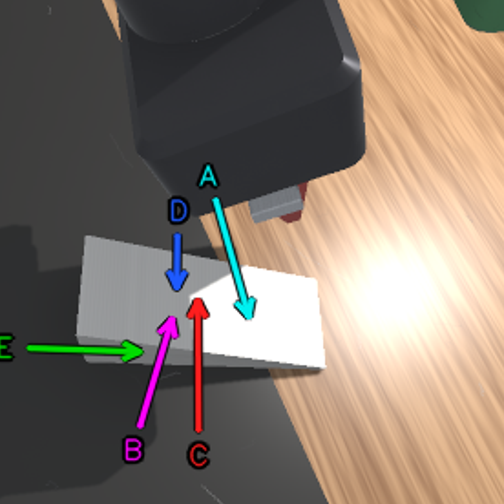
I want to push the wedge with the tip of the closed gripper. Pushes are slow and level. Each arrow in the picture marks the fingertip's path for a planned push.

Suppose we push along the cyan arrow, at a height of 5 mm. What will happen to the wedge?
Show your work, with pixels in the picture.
The push goes from (215, 200) to (248, 316).
In the picture, it goes mostly down.
The center of mass is at (173, 309). Projected to the push's height, it's at (172, 315).
The push's line passes right of the center of mass.
Pushing down, right of the center of mass, turns it clockwise.
Answer: It slides, and turns clockwise by about 35° (seen from above).
